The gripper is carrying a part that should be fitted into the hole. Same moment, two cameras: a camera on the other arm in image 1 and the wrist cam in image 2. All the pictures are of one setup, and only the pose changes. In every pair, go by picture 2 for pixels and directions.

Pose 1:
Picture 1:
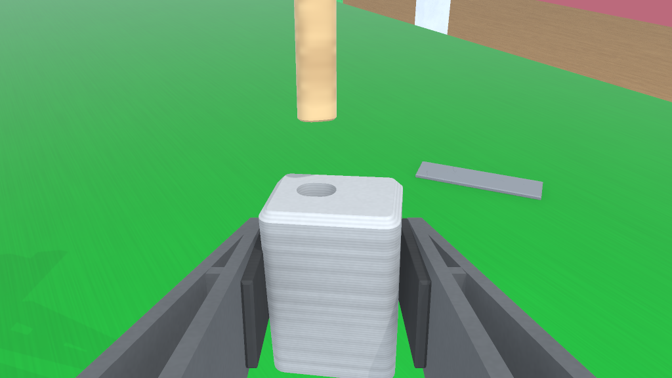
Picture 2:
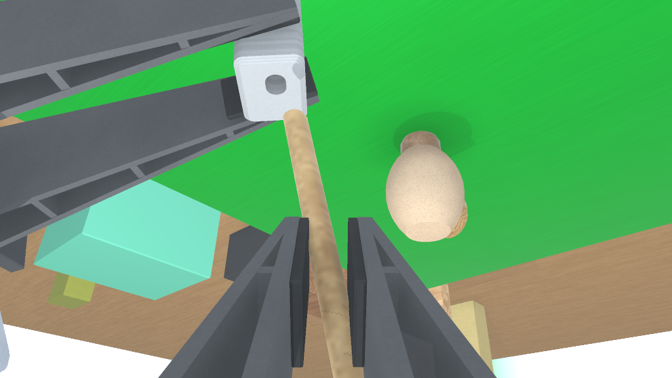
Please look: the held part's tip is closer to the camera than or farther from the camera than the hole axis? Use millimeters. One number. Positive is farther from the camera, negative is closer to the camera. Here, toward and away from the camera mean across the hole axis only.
-0.4
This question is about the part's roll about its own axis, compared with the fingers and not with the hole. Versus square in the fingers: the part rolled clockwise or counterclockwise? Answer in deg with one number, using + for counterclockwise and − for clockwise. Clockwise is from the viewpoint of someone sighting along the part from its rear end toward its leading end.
27.8
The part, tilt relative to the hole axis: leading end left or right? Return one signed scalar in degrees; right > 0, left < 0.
-6.8
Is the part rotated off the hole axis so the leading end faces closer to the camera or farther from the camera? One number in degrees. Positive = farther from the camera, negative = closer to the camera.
0.1

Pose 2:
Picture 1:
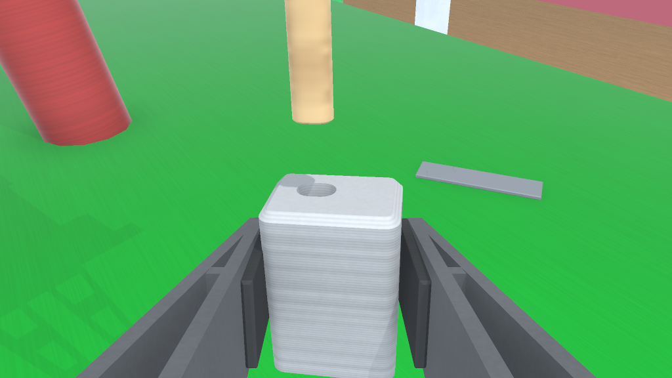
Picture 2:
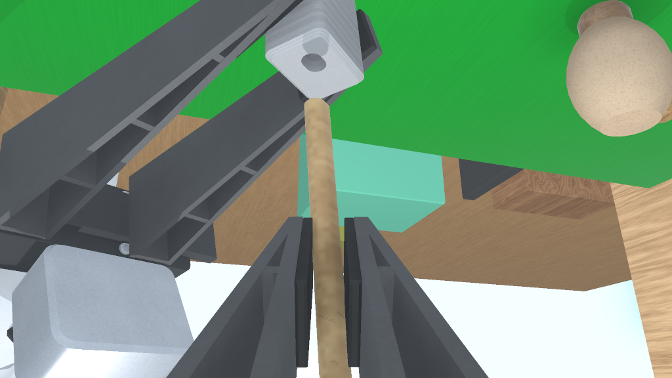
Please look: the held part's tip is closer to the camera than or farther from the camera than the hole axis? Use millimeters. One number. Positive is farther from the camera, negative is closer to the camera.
0.0
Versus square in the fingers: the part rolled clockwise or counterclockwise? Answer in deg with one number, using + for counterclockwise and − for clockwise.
30.1
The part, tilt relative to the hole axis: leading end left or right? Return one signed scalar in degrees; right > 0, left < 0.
0.0
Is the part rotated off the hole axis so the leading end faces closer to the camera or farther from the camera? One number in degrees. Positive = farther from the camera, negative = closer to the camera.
0.0

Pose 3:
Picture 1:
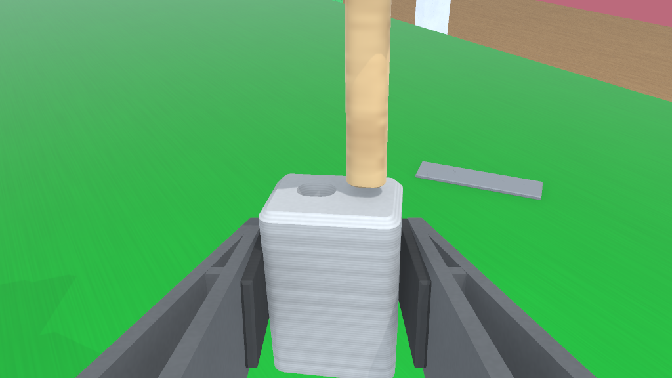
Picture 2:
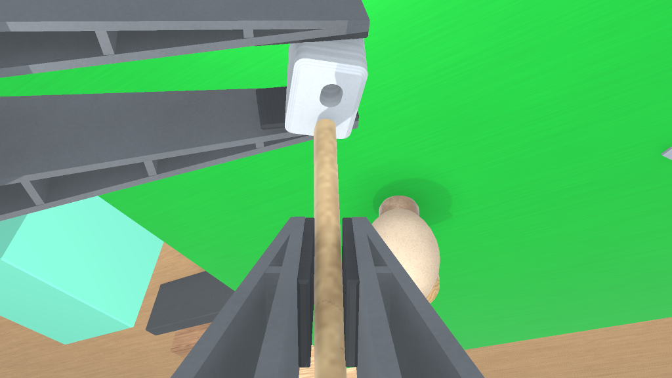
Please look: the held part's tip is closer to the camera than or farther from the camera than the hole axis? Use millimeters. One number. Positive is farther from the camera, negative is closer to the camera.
9.1
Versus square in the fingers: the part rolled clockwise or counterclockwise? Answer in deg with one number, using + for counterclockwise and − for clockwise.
-14.5
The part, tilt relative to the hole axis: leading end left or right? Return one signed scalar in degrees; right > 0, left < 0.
0.0
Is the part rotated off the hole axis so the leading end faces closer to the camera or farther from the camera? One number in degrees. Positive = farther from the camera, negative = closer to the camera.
-0.3

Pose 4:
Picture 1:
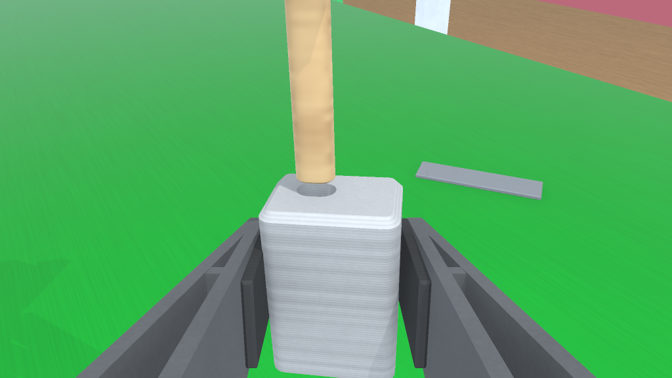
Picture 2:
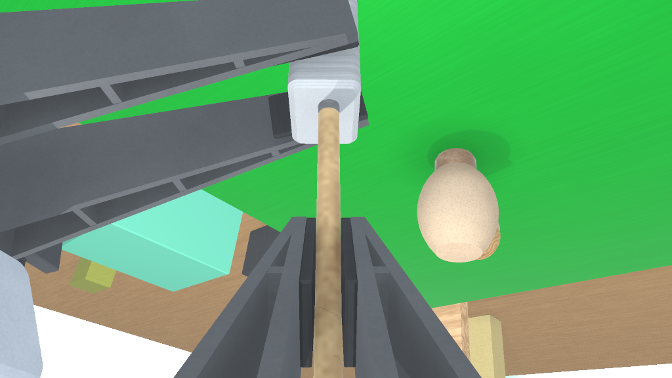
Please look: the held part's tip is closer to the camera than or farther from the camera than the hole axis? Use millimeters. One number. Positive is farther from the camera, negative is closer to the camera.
0.0
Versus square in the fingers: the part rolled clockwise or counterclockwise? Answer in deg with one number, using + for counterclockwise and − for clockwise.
0.0
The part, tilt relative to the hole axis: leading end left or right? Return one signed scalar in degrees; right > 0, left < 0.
0.0
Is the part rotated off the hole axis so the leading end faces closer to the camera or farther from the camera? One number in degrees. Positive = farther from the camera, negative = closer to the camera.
0.0

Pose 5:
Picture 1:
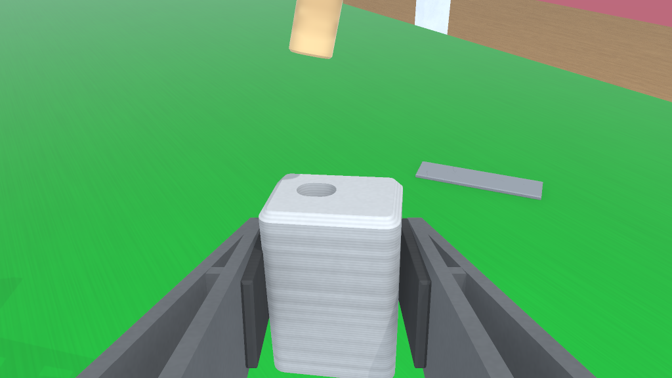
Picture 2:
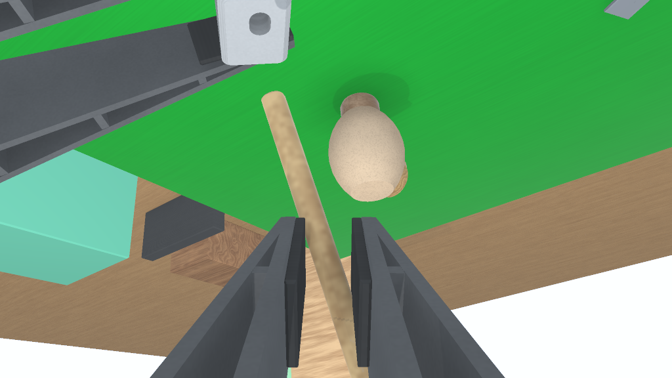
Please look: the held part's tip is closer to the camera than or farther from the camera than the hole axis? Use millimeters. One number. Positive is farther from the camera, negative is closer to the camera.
0.0
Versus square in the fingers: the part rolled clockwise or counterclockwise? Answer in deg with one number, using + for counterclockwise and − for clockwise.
12.0
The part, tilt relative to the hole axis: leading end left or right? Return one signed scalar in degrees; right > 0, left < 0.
-7.5
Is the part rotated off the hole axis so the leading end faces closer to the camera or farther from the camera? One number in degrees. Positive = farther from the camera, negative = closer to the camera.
-12.8
